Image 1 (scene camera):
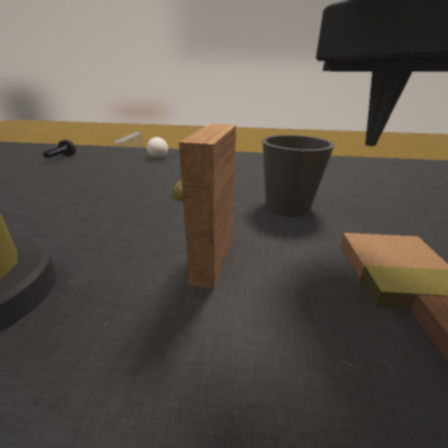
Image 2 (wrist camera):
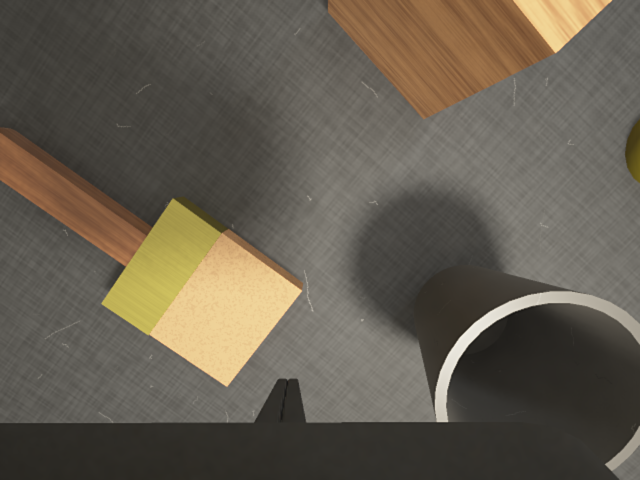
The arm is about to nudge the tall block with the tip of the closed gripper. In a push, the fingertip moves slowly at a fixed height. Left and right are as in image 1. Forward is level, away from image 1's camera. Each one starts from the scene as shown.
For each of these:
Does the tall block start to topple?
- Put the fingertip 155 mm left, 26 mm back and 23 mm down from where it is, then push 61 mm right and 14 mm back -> Yes.
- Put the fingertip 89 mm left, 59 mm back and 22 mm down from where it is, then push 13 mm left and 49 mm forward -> Yes.
